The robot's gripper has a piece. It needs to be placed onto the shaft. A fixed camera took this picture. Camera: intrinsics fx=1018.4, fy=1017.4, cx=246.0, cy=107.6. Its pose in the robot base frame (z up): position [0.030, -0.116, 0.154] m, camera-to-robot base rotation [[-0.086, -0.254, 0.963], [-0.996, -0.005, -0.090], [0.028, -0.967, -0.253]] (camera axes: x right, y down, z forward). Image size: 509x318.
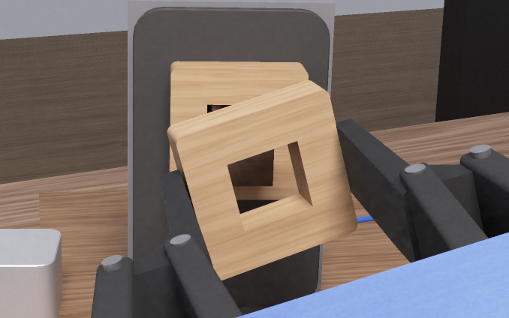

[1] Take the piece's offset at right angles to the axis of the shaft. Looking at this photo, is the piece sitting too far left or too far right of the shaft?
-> It's sitting too far right.
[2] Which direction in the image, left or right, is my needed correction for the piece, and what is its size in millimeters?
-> Left, 2.4 mm
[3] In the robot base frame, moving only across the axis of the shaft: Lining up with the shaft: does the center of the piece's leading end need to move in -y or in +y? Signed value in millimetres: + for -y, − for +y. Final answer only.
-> -2.2
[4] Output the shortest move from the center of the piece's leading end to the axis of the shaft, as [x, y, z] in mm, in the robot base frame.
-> [0.0, 2.2, -1.1]
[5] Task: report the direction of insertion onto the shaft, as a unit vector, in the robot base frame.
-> [1.00, 0.00, 0.00]
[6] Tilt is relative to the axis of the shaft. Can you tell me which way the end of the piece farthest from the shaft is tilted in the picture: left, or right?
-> Right
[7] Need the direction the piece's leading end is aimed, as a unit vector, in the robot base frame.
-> [0.98, 0.21, 0.01]
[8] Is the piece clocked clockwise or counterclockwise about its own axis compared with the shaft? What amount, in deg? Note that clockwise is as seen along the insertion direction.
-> 16 degrees counterclockwise
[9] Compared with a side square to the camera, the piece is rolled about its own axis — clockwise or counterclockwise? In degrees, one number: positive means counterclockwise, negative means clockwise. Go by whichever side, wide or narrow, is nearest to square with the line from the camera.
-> -26
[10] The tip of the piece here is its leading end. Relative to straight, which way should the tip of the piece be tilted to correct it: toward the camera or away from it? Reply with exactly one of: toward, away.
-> away
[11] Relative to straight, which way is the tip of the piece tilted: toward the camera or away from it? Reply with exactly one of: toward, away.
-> toward
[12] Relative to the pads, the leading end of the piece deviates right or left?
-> left
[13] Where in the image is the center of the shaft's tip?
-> [244, 158]
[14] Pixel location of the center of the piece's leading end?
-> [258, 173]
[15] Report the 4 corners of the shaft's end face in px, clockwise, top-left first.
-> [216, 130], [274, 130], [272, 186], [215, 186]
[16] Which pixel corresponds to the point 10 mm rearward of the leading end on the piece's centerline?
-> [269, 185]
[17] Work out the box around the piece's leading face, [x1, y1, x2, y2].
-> [165, 78, 343, 266]
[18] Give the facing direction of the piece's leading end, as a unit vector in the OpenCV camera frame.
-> [-0.29, -0.26, 0.92]
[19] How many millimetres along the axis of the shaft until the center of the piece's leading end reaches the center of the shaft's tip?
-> 16.4 mm
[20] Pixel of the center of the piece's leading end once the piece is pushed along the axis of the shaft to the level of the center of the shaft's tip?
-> [252, 155]
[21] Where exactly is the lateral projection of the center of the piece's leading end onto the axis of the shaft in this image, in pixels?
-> [250, 176]
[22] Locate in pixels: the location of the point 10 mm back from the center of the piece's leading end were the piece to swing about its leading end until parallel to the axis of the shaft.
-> [261, 184]
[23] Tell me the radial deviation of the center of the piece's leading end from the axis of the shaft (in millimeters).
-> 2.5
